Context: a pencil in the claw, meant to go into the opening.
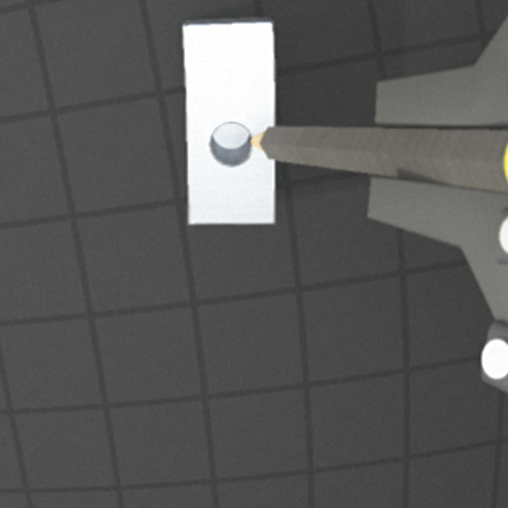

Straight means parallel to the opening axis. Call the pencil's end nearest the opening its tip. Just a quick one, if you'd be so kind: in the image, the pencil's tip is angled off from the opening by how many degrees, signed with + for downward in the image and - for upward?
+10°
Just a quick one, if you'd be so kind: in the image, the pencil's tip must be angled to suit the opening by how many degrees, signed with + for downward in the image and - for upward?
-10°
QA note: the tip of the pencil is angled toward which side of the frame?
Left
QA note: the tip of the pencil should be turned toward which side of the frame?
Right
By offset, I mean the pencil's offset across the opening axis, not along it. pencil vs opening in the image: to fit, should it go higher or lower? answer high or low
low
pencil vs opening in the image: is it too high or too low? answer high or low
high
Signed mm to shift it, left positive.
5 mm
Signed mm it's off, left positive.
-5 mm
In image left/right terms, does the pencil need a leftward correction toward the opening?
Yes
